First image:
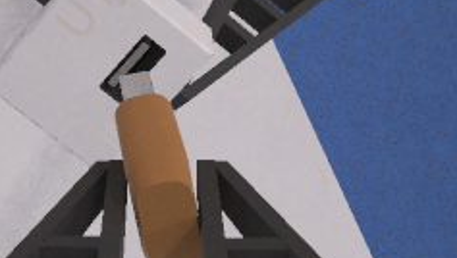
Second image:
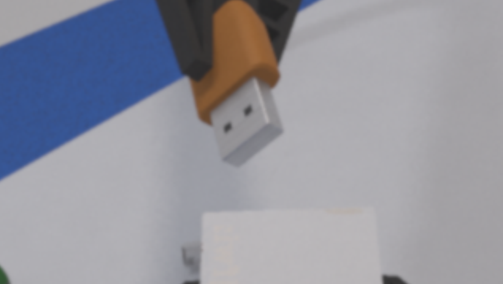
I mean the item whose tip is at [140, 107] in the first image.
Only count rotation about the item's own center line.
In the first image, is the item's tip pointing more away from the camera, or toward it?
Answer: away
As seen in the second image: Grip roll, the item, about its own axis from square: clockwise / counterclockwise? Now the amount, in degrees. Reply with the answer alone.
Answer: clockwise, 9°
